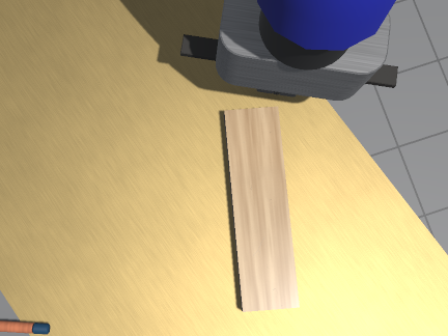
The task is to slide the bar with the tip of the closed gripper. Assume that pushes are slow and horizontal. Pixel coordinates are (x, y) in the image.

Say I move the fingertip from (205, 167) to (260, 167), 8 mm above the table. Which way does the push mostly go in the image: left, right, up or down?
right

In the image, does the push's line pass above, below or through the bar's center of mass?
Above it

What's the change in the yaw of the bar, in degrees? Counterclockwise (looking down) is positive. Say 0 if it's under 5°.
-26
